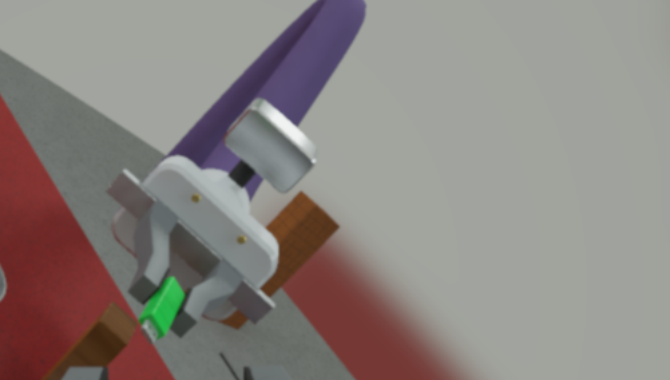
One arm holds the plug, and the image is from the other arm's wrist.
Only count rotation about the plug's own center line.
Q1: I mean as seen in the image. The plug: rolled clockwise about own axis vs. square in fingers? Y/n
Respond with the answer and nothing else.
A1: Yes

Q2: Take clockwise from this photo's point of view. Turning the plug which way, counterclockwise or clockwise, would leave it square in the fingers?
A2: Counterclockwise

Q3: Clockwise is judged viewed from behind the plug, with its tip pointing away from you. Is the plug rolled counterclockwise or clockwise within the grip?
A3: Counterclockwise

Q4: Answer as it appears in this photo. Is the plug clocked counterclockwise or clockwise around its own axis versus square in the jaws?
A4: Clockwise
